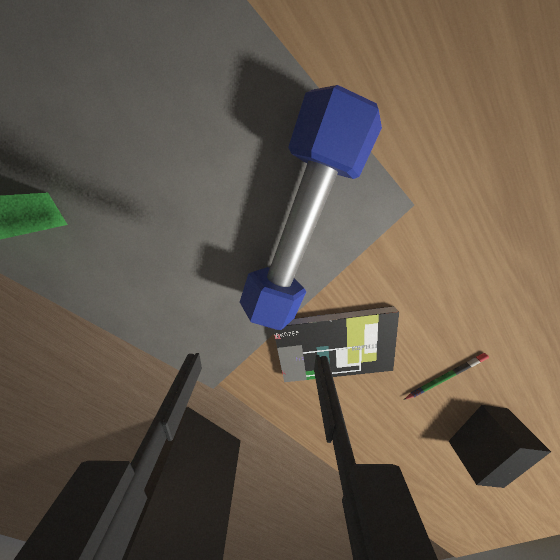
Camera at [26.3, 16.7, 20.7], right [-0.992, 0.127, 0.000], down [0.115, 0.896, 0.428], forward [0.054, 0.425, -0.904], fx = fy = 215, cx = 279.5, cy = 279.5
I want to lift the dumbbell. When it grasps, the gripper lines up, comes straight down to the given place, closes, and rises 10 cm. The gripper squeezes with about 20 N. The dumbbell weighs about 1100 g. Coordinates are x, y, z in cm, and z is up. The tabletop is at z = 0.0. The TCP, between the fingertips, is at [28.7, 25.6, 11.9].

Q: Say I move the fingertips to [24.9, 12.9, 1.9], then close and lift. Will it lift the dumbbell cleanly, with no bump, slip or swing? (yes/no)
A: no
